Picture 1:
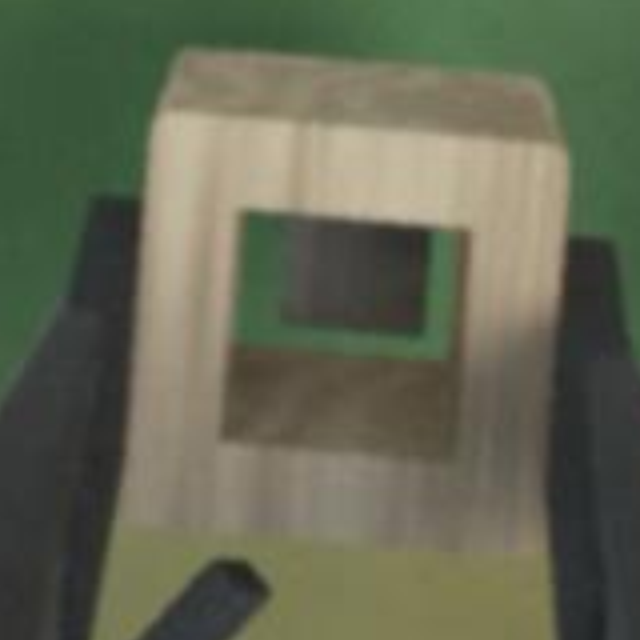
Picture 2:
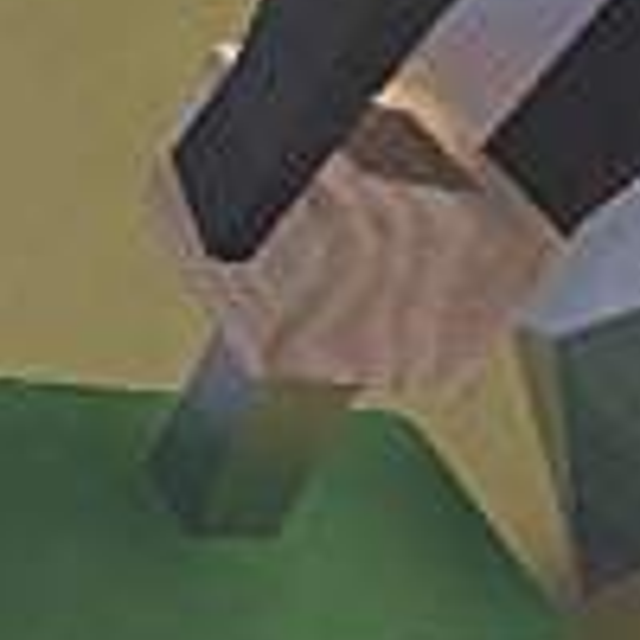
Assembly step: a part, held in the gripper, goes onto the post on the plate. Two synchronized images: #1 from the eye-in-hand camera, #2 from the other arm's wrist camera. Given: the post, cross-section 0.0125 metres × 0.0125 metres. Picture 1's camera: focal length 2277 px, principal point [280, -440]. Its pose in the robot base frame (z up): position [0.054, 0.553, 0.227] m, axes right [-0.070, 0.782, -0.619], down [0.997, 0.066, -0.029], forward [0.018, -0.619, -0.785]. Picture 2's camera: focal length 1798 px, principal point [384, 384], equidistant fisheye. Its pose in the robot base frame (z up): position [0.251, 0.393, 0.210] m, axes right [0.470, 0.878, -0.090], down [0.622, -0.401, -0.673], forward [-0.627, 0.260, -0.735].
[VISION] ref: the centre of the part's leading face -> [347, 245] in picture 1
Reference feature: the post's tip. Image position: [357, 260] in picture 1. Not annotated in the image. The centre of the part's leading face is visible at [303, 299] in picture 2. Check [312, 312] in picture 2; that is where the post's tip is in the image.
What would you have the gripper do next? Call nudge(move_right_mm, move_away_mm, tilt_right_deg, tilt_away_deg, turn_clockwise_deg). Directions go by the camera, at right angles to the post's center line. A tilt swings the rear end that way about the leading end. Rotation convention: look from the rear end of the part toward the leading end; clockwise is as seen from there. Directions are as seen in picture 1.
nudge(0.8, 1.5, 0, 0, 0)

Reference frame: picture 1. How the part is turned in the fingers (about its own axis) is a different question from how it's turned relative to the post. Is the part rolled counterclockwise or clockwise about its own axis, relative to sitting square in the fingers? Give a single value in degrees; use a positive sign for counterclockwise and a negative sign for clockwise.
0.0
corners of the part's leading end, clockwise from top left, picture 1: [176, 45], [548, 76], [519, 446], [149, 412]
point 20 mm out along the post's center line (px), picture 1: [356, 345]
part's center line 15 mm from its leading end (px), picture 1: [346, 306]
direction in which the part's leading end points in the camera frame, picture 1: [0.04, -0.02, 1.00]
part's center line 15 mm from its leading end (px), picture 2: [362, 188]
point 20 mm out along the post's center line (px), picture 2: [392, 164]
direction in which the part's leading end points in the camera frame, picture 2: [-0.45, 0.78, 0.44]
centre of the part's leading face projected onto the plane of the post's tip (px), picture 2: [300, 304]
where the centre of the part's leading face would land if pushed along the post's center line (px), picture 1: [347, 242]

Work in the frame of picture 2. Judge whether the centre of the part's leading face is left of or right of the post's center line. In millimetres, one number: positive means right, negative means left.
-2

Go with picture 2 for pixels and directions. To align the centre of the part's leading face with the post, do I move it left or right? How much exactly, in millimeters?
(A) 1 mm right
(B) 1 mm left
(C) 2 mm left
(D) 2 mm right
D
